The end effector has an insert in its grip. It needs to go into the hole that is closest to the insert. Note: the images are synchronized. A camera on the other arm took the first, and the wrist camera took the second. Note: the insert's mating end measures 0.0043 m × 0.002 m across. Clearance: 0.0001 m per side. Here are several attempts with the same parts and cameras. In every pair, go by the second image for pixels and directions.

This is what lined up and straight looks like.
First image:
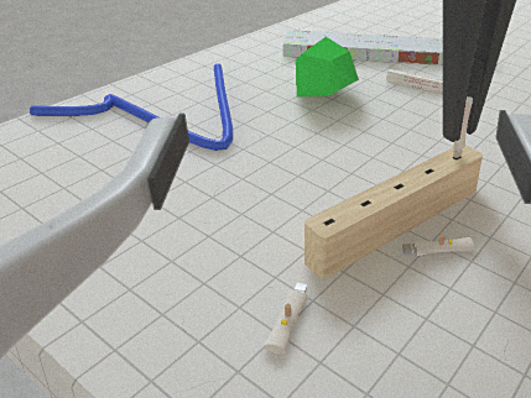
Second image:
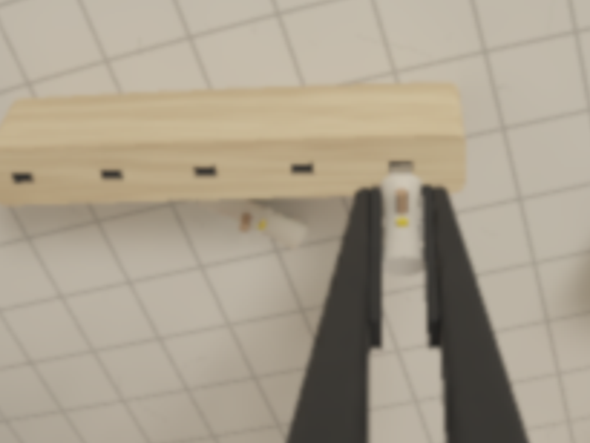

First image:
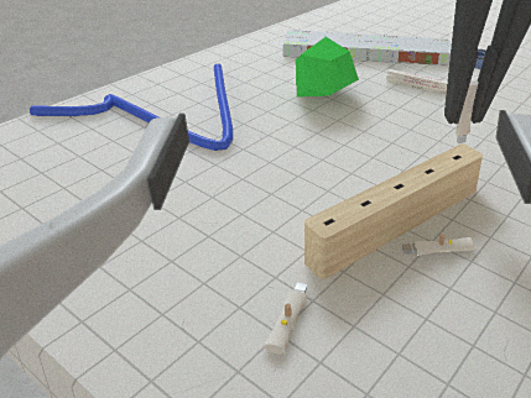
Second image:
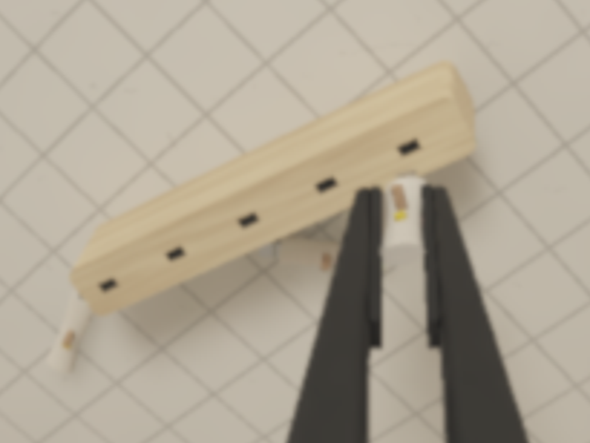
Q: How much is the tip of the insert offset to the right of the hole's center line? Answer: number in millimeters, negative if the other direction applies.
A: 0

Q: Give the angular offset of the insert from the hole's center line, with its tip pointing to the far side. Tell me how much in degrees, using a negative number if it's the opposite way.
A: 1
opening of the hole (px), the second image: (409, 147)
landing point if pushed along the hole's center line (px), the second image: (409, 154)
